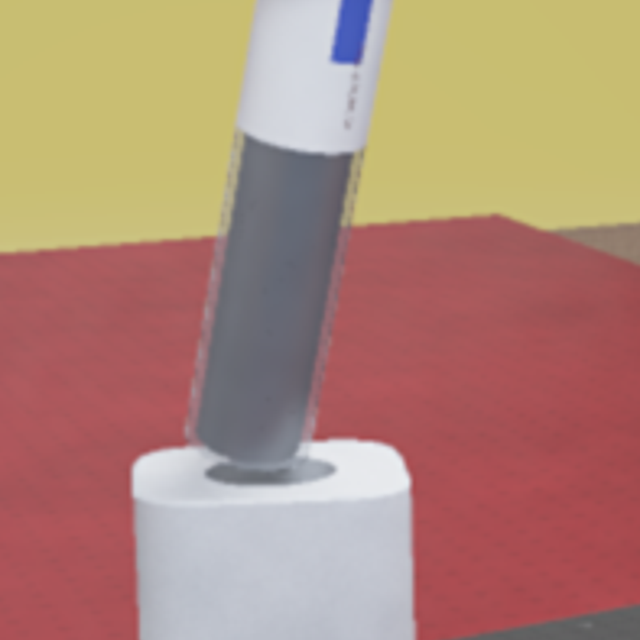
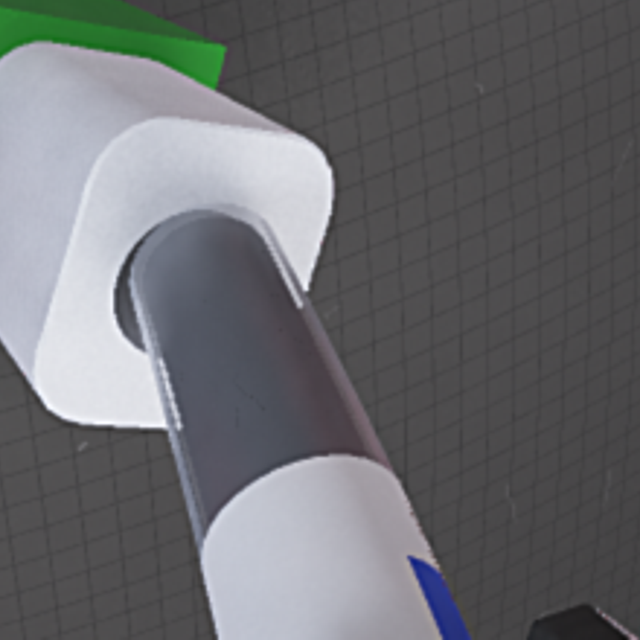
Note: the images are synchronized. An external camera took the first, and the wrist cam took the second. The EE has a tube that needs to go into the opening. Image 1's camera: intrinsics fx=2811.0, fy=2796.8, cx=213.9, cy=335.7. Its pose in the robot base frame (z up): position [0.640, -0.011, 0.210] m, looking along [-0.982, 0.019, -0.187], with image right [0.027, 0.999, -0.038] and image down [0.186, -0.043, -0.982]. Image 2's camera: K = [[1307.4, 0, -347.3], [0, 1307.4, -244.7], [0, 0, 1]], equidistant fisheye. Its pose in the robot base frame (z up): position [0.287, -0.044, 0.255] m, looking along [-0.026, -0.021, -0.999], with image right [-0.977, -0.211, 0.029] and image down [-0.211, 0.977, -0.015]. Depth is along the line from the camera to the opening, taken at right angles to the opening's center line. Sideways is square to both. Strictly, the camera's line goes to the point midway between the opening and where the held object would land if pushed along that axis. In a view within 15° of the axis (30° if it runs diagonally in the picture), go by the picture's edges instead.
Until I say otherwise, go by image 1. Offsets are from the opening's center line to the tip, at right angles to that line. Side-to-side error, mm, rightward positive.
-3.9 mm
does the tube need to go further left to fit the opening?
no
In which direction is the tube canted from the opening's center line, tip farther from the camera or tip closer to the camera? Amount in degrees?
farther, 10°
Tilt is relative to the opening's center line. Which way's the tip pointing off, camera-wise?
Away from the camera.
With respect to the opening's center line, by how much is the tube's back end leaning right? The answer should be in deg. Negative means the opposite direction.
11
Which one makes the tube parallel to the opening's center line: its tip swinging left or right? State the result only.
right
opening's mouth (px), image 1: [270, 471]
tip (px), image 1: [246, 448]
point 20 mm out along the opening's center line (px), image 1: [266, 349]
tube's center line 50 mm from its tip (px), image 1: [297, 155]
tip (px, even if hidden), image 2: [204, 268]
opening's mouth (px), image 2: [187, 285]
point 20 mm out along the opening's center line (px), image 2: [253, 343]
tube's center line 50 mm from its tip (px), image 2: [296, 512]
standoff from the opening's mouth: 4.0 mm
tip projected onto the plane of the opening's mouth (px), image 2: [192, 257]
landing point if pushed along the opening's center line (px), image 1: [246, 472]
